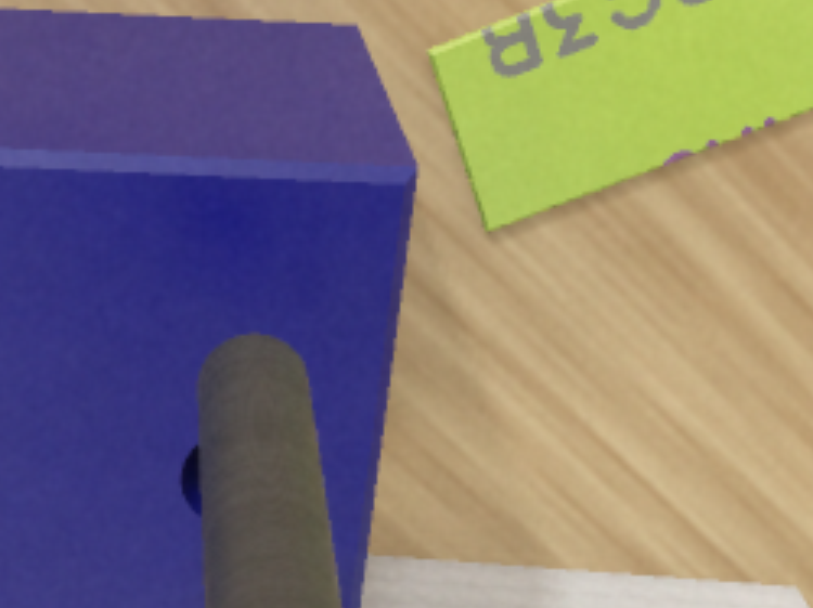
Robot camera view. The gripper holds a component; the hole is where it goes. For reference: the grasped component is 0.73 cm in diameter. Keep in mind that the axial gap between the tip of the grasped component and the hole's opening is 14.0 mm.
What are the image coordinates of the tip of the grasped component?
[252, 385]
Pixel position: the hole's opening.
[234, 478]
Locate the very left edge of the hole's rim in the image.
[181, 487]
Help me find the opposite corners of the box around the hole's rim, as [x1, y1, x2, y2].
[180, 429, 289, 526]
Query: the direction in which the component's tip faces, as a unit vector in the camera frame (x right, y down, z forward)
[0.03, -0.52, 0.85]
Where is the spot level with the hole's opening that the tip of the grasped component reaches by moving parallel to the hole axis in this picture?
[238, 304]
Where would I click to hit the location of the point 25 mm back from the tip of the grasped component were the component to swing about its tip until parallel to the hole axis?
[285, 572]
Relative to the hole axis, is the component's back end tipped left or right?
Left
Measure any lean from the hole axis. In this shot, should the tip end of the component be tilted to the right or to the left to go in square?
It should be tilted to the left.
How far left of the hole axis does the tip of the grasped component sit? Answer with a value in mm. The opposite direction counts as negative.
-2.2
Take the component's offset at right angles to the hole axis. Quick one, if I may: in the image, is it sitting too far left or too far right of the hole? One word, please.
right
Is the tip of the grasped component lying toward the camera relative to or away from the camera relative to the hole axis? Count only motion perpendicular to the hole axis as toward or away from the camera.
Toward
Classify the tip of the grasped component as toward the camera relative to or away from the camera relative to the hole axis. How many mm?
Toward, 13.5 mm
